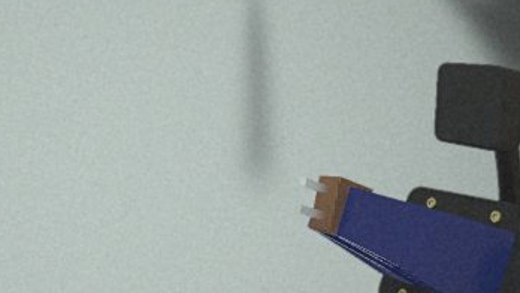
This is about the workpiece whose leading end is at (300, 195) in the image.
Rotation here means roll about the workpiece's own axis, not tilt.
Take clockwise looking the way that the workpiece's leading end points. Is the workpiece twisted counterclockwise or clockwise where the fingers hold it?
Clockwise

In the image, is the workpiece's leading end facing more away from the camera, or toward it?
Toward

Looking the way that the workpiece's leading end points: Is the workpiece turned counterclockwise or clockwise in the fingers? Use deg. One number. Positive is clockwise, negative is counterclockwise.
6
